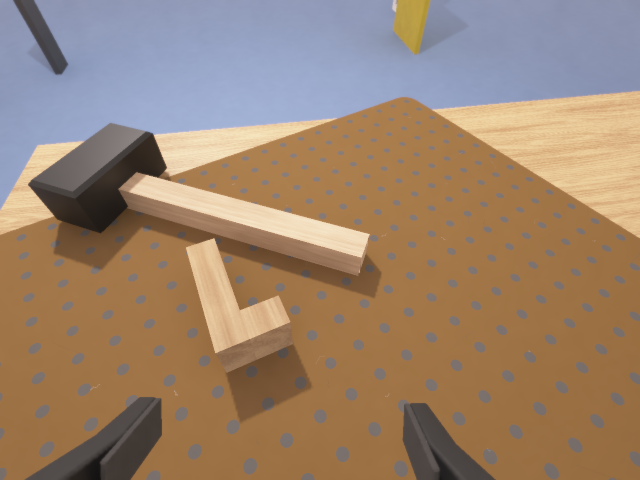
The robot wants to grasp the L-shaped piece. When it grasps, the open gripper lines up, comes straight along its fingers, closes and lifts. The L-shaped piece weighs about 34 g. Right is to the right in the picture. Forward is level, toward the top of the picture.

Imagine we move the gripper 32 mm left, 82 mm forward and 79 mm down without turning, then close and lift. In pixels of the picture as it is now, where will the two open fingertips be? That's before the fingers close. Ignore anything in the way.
(192, 303) and (306, 306)

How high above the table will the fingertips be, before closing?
13 mm

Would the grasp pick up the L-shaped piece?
Yes

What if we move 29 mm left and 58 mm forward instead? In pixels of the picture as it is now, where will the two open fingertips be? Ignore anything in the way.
(132, 259) and (309, 263)

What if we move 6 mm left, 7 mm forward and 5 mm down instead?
(156, 397) and (378, 402)
